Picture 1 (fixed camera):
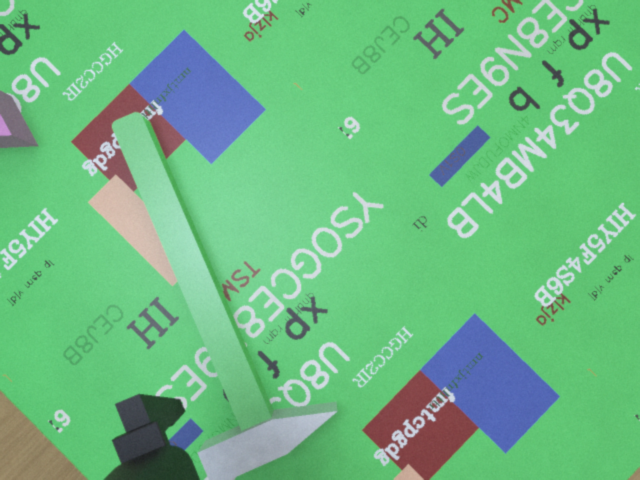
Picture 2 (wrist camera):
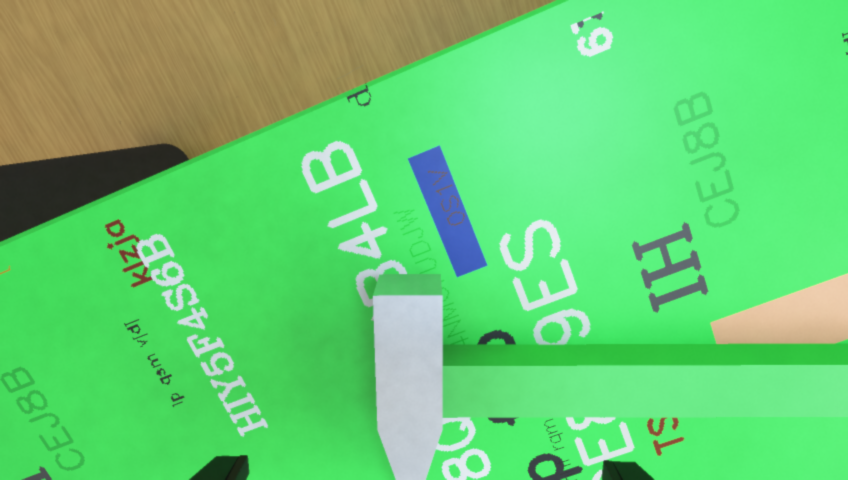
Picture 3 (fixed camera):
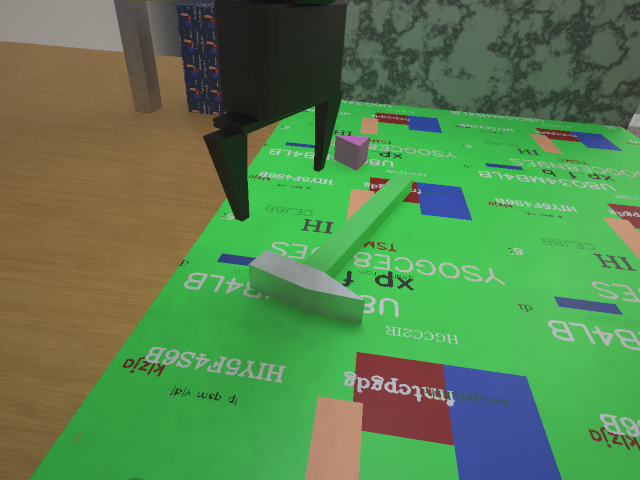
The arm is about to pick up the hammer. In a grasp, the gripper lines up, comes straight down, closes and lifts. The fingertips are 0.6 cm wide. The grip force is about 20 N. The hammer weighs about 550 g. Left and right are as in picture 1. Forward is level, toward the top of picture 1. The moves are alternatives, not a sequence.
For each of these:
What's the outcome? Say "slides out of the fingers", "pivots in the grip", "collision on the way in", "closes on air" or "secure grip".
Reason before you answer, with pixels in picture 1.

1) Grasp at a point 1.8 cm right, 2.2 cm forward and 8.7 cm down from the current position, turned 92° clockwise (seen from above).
Open fingertips: [199, 433] and [317, 388]
Their height above the table: 1.0 cm
Way in: clear.
The fingers overlap it by 1.0 cm from their tips.
Width at the pads: 2.4 cm
Once gripped, the pads press on it head-on.
Weight: about 550 g
Center of mass: [250, 416], 0.2 cm horizontally from the middle of where it's gripped
The pads can hold that.
Answer: secure grip

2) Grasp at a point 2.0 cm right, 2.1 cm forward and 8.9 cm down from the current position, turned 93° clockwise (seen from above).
Open fingertips: [201, 432] and [319, 389]
Their height above the table: 0.8 cm
Way in: clear.
The fingers overlap it by 1.3 cm from their tips.
Width at the pads: 2.4 cm
Once gripped, the pads press on it head-on.
Weight: about 550 g
Center of mass: [250, 416], 0.1 cm horizontally from the middle of where it's gripped
The pads can hold that.
Answer: secure grip

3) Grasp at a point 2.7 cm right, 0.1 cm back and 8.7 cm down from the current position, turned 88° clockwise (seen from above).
Open fingertips: [212, 467] and [327, 414]
Their height above the table: 1.0 cm
Way in: a finger hits the hammer at [329, 418].
Answer: collision on the way in

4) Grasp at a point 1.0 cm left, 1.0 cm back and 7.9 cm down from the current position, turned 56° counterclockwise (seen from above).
Open fingertips: [156, 443] and [282, 469]
Their height above the table: 1.8 cm
Way in: clear.
The fingers overlap it by 0.9 cm from their tips.
They meet a corner or a slope.
That's too steep for friction to hold.
Answer: slides out of the fingers

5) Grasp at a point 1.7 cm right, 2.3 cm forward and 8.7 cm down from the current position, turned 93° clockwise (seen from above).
Open fingertips: [197, 430] and [316, 387]
Their height above the table: 1.0 cm
Way in: clear.
The fingers overlap it by 1.0 cm from their tips.
Width at the pads: 2.4 cm
Once gripped, the pads press on it head-on.
Weight: about 550 g
Center of mass: [250, 416], 0.4 cm horizontally from the middle of where it's gripped
The pads can hold that.
Answer: secure grip
